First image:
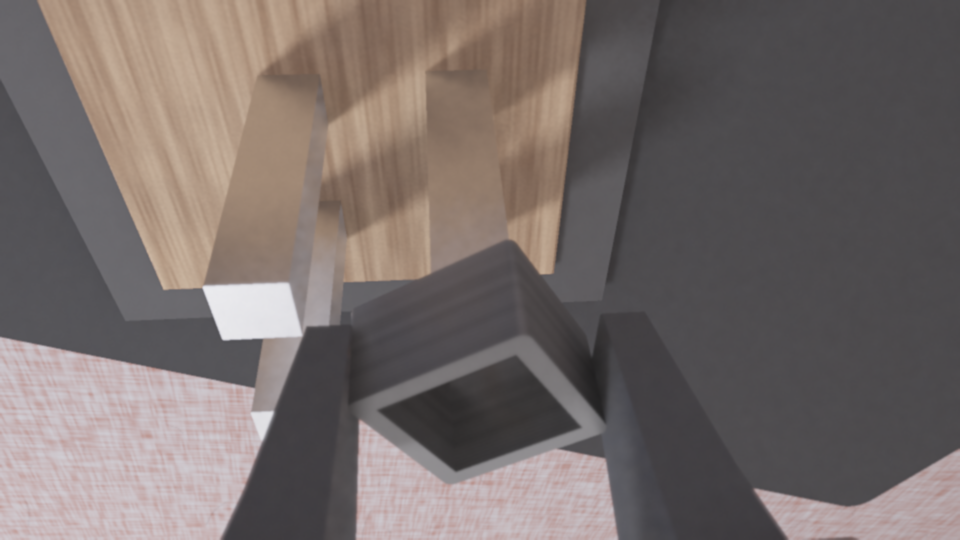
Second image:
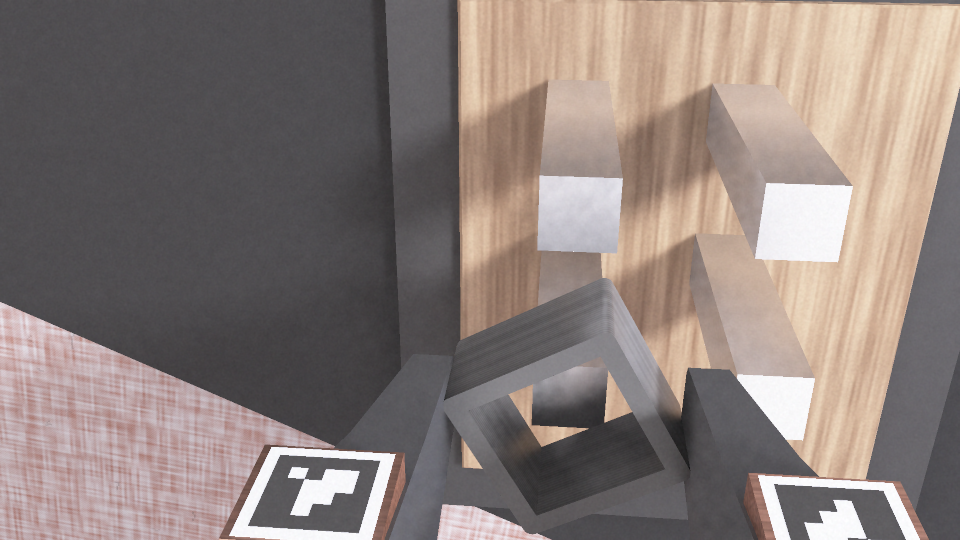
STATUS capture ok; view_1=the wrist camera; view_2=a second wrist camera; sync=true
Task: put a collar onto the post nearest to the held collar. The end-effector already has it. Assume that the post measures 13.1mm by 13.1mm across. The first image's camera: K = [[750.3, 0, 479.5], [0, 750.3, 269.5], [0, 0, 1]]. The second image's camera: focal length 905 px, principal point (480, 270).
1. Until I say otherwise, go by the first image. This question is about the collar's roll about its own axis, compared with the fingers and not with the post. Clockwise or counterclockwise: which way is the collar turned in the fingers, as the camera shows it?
counterclockwise
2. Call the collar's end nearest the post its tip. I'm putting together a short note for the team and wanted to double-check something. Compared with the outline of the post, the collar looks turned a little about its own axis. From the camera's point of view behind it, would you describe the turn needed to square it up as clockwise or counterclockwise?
Clockwise
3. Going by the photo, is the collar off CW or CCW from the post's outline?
It's off 30° CCW.
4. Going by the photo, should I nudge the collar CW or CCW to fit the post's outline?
Nudge it 30° CW.
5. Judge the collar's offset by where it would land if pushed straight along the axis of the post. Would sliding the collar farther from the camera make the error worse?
Yes
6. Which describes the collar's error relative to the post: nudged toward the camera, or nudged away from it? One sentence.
It's nudged away from the camera.
